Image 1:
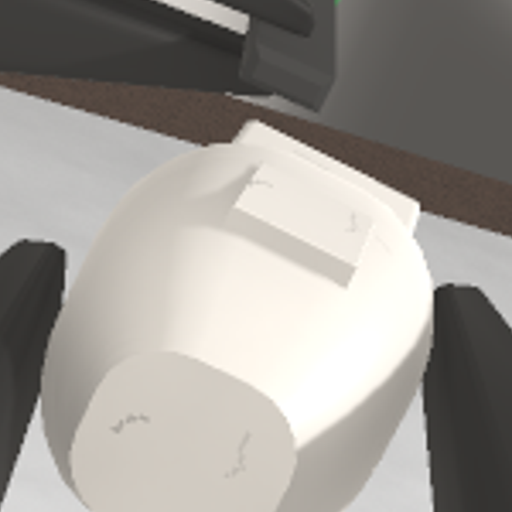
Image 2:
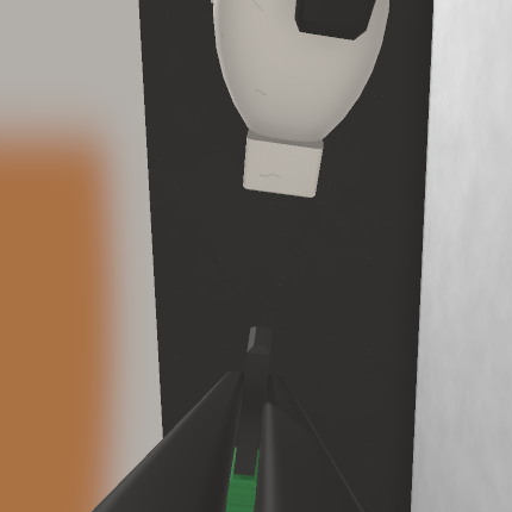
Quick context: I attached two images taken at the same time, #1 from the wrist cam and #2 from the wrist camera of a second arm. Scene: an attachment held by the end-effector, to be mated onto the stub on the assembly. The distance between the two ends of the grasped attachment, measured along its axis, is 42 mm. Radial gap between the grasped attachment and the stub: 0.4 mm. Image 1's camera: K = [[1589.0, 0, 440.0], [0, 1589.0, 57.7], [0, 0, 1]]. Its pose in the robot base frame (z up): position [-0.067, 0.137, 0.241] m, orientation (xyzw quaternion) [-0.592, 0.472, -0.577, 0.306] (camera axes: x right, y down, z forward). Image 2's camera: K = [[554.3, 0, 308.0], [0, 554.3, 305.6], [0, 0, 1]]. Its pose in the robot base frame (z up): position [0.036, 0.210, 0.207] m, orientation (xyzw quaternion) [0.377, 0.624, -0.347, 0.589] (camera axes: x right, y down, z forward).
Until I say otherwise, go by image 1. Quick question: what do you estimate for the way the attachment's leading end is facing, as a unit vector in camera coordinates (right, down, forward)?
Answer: [0.09, -0.24, 0.97]

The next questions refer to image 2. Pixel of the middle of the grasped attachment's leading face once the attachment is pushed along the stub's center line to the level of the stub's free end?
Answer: (262, 328)

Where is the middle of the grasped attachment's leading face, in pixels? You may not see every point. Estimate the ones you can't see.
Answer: (281, 172)

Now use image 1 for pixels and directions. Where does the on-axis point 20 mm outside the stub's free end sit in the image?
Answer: (280, 155)

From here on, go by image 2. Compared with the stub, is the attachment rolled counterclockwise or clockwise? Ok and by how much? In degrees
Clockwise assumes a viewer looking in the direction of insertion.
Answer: 0°

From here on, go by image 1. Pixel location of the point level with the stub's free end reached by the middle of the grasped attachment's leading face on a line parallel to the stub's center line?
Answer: (313, 94)

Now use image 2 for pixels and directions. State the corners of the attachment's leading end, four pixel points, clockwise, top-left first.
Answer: (251, 148), (314, 157), (315, 199), (242, 189)

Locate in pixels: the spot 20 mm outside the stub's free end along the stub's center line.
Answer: (272, 236)

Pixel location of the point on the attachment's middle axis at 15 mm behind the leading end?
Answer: (292, 80)

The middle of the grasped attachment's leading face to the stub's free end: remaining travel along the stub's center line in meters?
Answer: 0.0304 m

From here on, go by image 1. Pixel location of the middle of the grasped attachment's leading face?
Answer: (307, 217)

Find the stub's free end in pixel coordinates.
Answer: (286, 81)

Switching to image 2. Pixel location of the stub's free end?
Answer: (260, 336)

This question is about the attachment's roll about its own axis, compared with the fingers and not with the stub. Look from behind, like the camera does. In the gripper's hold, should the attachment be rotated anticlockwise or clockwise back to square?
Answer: It should be rotated anticlockwise by 18 degrees.

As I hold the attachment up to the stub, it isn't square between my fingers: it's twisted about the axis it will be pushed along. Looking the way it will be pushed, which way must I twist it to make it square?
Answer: Counterclockwise

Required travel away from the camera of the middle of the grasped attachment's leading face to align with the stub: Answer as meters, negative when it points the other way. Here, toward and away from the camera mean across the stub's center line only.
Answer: -0.0030

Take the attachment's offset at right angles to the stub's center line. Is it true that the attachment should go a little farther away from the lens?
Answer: No

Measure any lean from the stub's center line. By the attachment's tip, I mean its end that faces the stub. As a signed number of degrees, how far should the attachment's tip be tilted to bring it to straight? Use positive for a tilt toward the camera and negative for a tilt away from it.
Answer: +10°

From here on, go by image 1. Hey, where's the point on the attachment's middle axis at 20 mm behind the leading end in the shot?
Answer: (258, 312)

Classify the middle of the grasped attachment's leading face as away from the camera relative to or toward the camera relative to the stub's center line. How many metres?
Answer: 0.0012 m away

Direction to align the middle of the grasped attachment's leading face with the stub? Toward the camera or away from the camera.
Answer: toward
